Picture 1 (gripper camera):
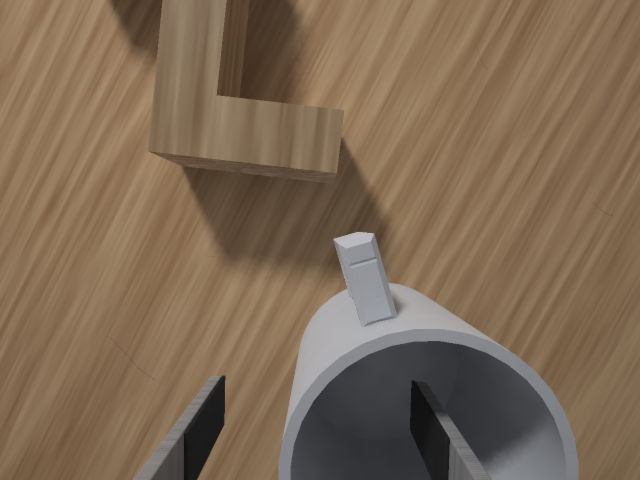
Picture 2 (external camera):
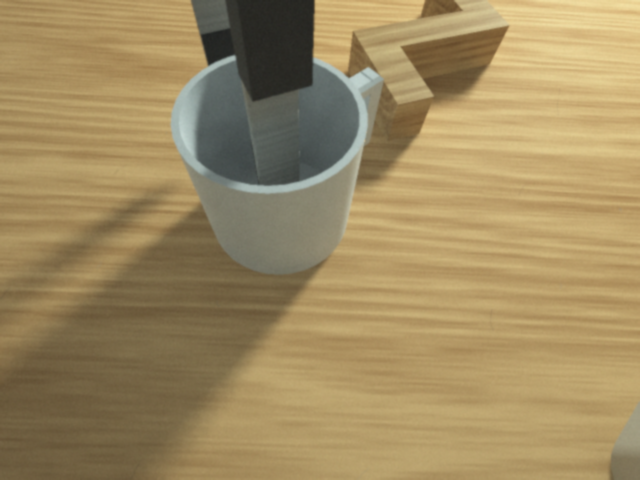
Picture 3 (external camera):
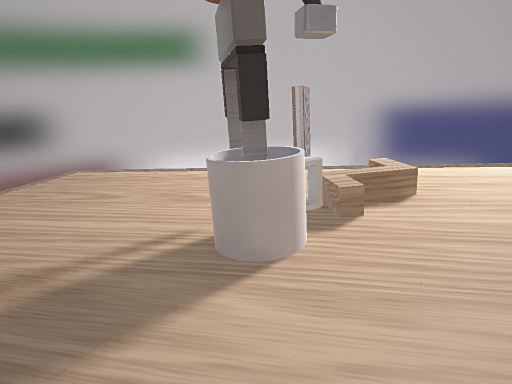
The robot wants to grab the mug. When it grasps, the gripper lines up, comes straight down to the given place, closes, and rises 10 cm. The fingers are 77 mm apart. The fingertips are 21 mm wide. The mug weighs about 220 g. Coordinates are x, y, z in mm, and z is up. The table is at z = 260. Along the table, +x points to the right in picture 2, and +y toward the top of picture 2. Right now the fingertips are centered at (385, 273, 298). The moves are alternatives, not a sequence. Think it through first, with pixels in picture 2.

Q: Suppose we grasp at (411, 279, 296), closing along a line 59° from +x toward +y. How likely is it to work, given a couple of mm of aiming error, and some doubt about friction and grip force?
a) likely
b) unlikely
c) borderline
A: Open fingertips: (261, 175) and (330, 94)
Their height above the table: 36 mm
Way in: clear.
The fingers overlap it by 46 mm from their tips.
Width at the pads: 8 mm
Once gripped, the pads press on it about 10° from head-on.
Weight: about 220 g
Center of mass: (285, 174), 36 mm horizontally from the middle of where it's gripped
The pads can hold that.
Answer: a

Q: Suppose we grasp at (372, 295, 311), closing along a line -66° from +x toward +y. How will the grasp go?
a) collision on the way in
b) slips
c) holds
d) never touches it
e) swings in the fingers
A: Open fingertips: (212, 50) and (254, 137)
Their height above the table: 51 mm
Way in: clear.
The fingers overlap it by 32 mm from their tips.
Width at the pads: 5 mm
Once gripped, the pads press on it about 5° from head-on.
Weight: about 220 g
Center of mass: (285, 174), 40 mm horizontally from the middle of where it's gripped
The pads can hold that.
Answer: c
